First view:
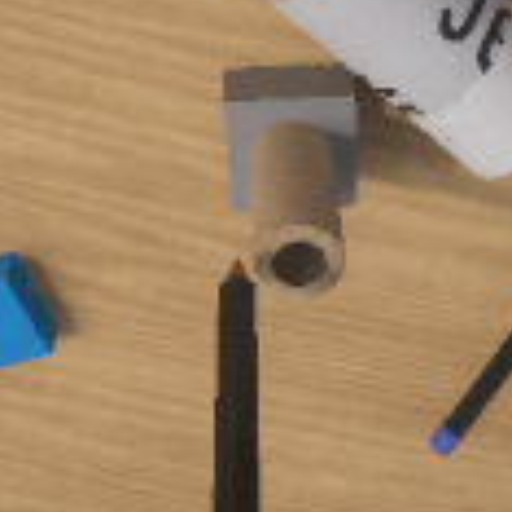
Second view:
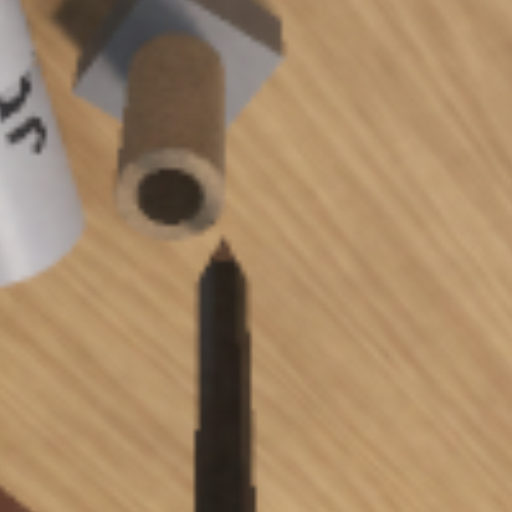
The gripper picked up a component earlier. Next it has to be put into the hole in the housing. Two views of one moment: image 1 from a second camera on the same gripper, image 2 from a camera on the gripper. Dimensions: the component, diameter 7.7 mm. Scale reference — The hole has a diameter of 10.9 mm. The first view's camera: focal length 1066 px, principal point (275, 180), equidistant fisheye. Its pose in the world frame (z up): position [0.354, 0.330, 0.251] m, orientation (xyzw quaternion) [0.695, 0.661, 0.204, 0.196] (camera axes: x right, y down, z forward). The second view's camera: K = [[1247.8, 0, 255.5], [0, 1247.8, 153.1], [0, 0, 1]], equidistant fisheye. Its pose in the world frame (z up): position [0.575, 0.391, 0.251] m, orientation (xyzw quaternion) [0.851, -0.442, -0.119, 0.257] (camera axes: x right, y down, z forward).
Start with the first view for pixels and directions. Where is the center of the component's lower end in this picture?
(237, 259)

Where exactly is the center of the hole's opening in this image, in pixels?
(299, 264)

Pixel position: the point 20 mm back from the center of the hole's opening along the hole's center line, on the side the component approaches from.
(304, 333)

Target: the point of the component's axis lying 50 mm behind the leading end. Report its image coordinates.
(236, 456)

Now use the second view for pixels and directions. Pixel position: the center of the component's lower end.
(223, 239)

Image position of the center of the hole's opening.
(169, 197)

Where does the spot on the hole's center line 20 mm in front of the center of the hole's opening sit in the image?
(165, 275)

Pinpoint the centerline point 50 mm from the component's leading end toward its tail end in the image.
(224, 467)

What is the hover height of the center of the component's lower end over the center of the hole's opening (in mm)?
0 mm

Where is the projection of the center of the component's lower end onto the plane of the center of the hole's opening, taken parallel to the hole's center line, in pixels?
(223, 239)

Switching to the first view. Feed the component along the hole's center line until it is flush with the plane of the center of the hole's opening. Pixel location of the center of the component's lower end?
(237, 258)

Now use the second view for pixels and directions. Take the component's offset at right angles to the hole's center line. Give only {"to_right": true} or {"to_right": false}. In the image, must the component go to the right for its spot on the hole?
{"to_right": false}

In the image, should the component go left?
Yes

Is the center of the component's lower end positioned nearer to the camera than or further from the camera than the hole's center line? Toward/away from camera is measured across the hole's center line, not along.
Further

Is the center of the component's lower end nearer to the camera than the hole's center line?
No
